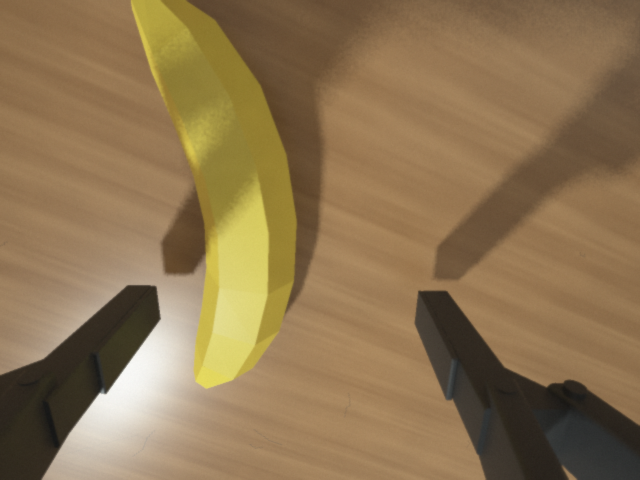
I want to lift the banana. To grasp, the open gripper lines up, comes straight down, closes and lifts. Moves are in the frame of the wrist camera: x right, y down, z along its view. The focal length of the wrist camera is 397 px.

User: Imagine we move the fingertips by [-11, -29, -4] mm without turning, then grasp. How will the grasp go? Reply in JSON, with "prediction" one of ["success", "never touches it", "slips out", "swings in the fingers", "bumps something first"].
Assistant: {"prediction": "success"}
